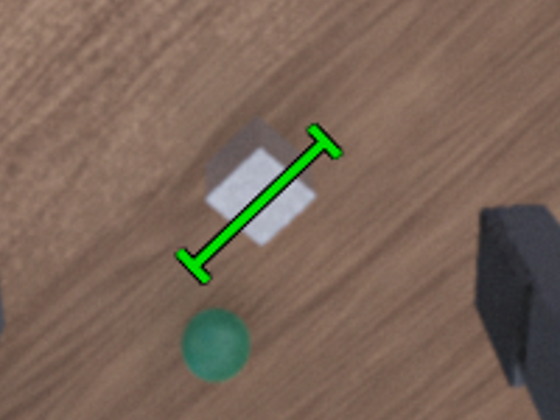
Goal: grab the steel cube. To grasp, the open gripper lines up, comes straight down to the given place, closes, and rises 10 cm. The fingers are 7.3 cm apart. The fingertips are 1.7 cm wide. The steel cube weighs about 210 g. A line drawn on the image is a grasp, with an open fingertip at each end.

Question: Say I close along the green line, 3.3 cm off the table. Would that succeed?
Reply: No.
